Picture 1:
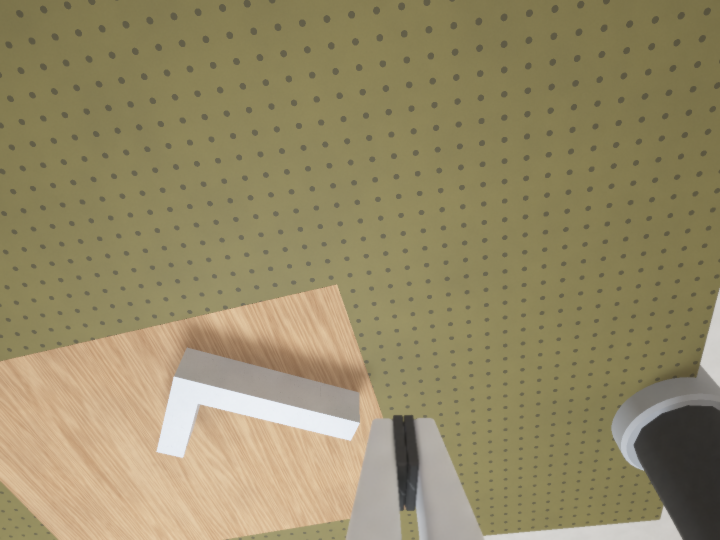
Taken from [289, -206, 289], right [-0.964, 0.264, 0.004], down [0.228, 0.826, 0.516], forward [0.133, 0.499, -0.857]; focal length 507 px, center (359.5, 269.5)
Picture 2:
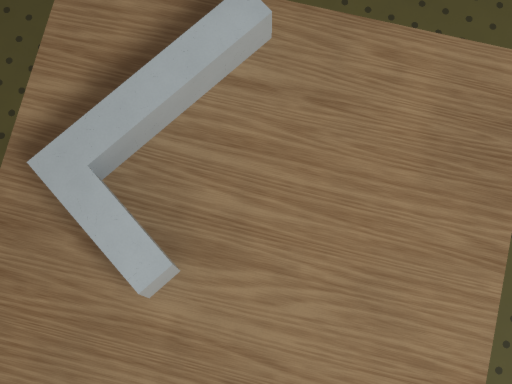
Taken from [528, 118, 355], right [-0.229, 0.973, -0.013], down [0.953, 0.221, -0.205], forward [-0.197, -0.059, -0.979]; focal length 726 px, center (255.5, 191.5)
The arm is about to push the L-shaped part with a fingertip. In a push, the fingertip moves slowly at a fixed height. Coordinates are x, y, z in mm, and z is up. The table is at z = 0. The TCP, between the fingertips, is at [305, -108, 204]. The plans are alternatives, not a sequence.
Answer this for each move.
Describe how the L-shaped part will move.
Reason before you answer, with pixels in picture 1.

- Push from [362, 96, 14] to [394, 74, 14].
Center of mass: [241, 400]
Path: [370, 430] to [322, 418]
Looking along the push, its line passes 1 mm right of the center of mass.
That leaves almost no lever to turn it.
Answer: It slides along with almost no turn.

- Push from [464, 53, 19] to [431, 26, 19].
Center of mass: [241, 400]
Path: [226, 421] to [253, 387]
The line of the push goes through the center of mass.
That leaves almost no lever to turn it.
Answer: It slides along with almost no turn.

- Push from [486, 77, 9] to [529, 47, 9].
Center of mass: [241, 400]
Path: [214, 437] to [148, 422]
Looking along the push, its line passes 54 mm left of the center of mass.
Pushing on the left turns it clockwise.
Answer: It slides, and turns clockwise by about 25° (seen from above).
